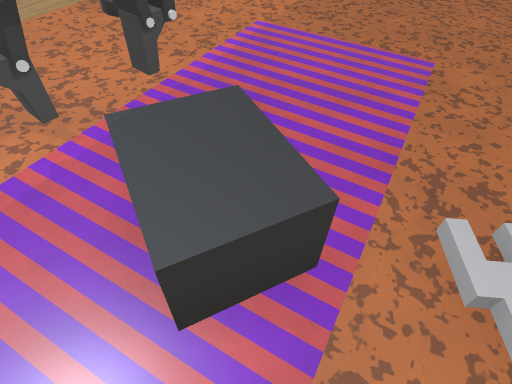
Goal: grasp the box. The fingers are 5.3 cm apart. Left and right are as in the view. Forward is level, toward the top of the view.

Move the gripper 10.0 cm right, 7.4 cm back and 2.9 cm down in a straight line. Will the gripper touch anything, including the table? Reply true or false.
true
